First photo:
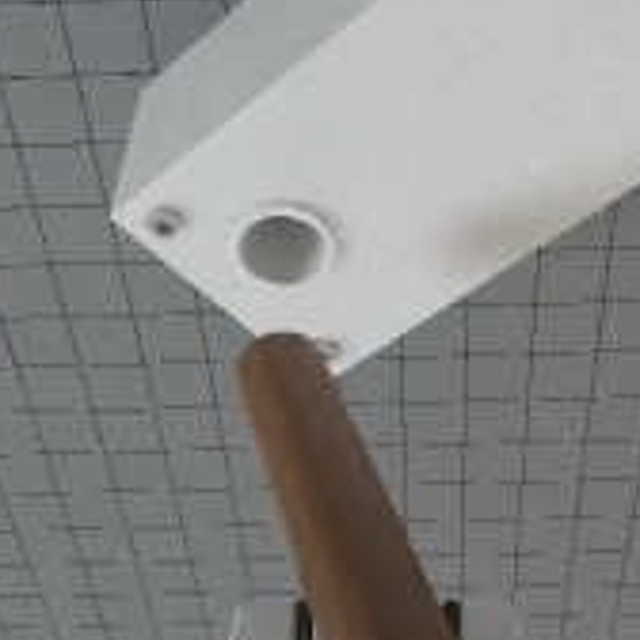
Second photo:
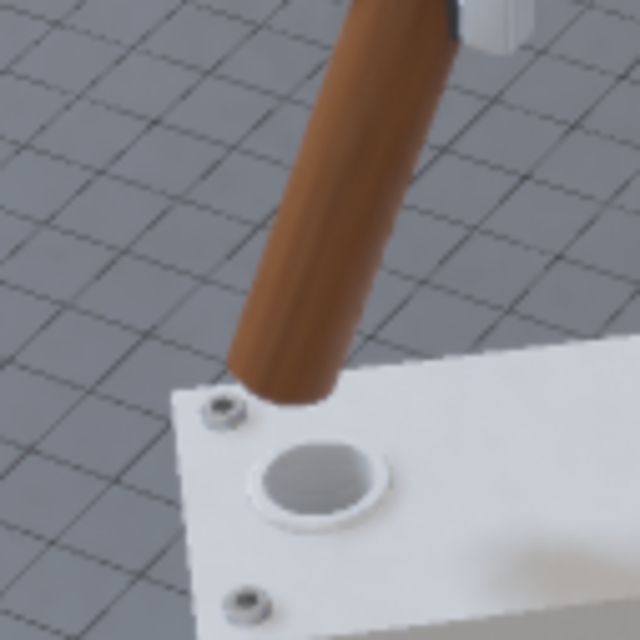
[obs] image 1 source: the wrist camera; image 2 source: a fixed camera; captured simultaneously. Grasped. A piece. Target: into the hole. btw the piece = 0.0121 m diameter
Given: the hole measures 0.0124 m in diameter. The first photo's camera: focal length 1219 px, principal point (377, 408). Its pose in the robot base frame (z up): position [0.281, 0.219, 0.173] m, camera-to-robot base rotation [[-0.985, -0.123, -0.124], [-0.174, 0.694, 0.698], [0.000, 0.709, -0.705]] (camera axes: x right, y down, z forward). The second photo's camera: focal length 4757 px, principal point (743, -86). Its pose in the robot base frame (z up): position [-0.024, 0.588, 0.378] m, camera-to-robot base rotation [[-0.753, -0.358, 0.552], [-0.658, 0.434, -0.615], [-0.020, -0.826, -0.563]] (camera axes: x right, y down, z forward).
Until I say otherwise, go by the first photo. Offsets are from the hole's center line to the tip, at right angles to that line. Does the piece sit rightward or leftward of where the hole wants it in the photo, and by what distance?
Rightward, 0.8 mm
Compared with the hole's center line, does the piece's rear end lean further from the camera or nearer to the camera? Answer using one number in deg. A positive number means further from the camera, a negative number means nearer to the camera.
-17
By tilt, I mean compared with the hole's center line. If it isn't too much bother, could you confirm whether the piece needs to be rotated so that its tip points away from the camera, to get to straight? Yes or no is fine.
No
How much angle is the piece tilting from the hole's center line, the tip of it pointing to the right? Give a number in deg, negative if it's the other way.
-12
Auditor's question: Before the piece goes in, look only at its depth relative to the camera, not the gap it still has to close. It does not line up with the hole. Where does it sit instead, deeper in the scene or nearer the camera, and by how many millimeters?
Deeper in the scene, 5.5 mm
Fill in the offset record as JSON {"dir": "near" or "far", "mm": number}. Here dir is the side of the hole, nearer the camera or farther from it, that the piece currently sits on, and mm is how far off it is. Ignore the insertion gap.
{"dir": "far", "mm": 5.5}
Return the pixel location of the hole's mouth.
(282, 251)
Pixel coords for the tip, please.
(278, 366)
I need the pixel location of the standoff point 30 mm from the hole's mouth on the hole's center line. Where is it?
(269, 399)
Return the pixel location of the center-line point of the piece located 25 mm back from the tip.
(316, 463)
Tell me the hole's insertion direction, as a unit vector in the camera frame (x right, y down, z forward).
[0.00, -0.71, 0.71]
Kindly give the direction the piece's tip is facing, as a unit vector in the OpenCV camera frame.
[-0.25, -0.49, 0.84]
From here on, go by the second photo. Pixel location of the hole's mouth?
(319, 478)
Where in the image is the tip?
(278, 380)
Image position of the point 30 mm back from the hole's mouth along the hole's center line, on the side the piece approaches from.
(299, 264)
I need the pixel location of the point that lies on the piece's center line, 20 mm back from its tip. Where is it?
(331, 230)
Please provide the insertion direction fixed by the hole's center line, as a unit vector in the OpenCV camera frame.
[0.02, 0.83, 0.56]
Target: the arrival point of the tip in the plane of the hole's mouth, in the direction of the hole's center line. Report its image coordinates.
(290, 507)
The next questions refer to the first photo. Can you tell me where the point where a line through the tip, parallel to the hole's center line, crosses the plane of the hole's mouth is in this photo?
(285, 281)
